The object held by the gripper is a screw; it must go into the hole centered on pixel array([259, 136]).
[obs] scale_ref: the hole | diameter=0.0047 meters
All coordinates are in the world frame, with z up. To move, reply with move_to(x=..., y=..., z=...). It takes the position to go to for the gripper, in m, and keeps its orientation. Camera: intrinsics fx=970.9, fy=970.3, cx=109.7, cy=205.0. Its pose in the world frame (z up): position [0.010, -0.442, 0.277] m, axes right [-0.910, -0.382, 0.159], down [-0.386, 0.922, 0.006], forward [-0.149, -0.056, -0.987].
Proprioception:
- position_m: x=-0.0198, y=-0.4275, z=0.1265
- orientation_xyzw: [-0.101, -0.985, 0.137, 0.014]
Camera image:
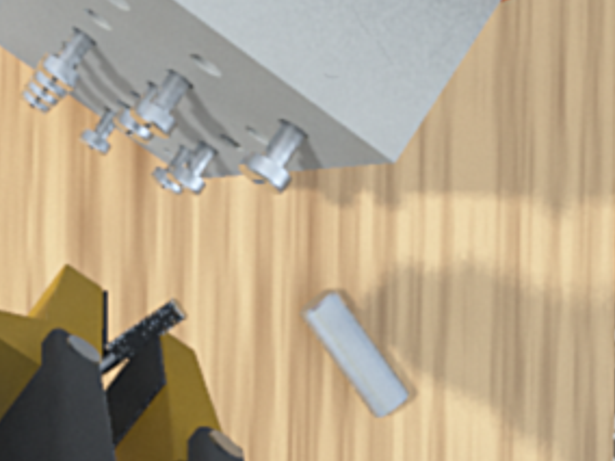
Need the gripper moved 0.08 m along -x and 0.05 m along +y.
move_to(x=-0.0998, y=-0.3775, z=0.1265)
